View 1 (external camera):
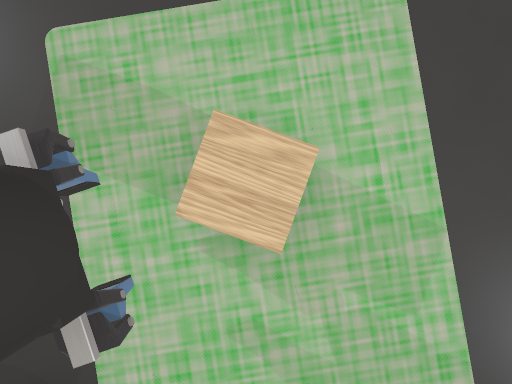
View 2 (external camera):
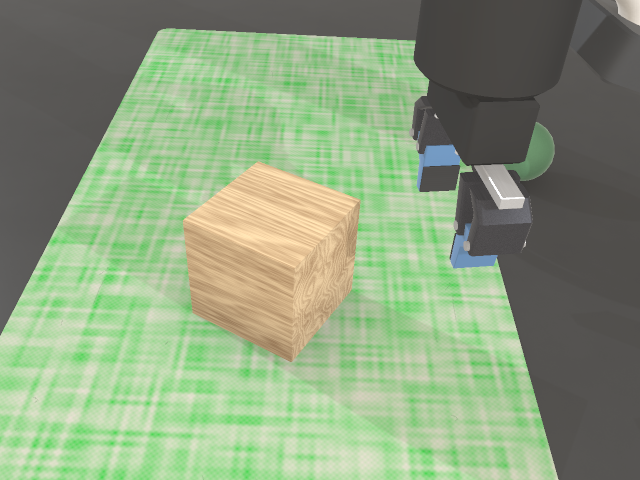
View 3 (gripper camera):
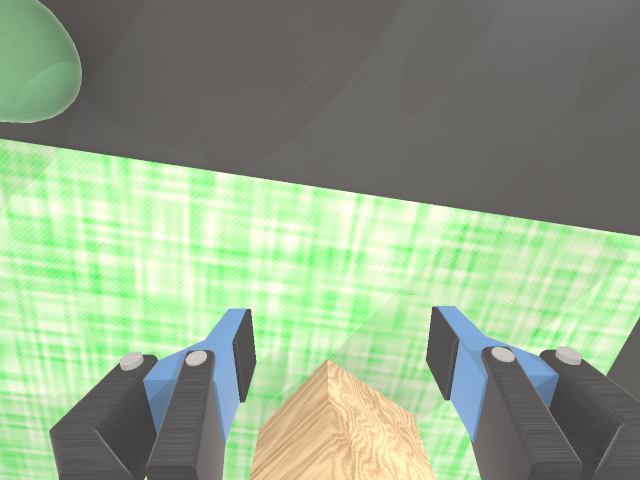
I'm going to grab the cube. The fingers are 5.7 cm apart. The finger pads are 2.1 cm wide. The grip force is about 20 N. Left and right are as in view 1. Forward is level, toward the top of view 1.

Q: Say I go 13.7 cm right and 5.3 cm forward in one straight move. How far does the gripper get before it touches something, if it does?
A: About 6.8 cm
